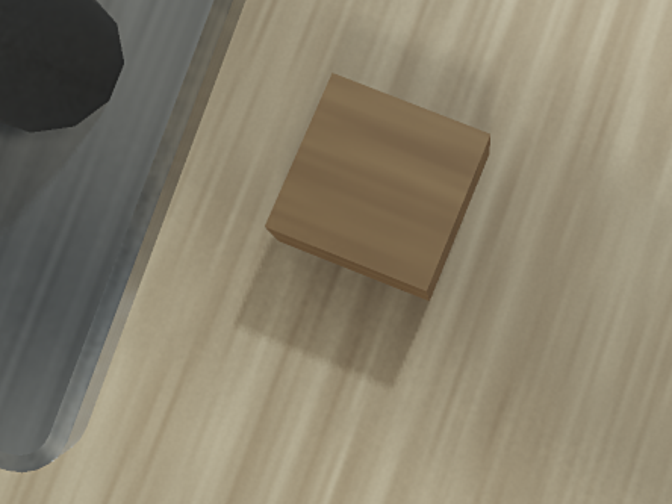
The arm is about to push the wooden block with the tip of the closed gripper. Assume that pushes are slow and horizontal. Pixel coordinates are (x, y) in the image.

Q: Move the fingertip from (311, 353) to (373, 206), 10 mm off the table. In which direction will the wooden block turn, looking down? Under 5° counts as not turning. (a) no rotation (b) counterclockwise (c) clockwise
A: a
